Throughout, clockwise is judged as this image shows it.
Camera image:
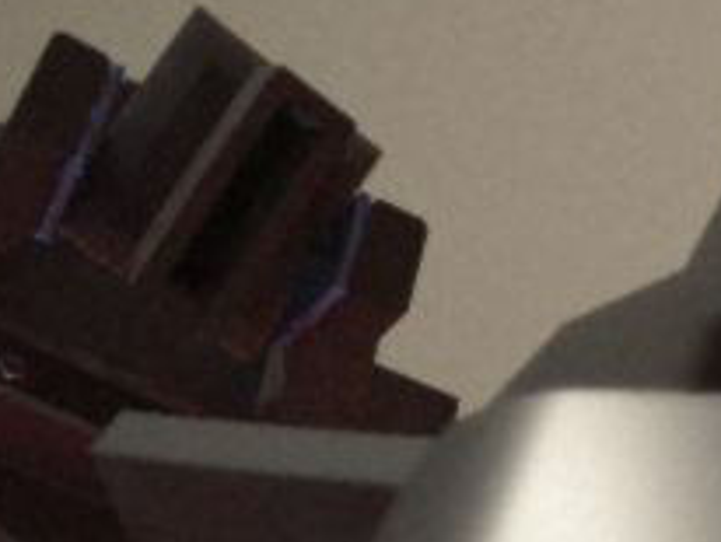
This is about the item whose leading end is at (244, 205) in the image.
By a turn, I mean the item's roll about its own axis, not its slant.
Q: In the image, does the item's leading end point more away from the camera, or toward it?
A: Toward
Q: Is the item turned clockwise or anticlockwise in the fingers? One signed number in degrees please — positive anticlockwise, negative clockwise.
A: -10
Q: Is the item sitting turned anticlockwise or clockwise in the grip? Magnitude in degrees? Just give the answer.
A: Clockwise, 10°
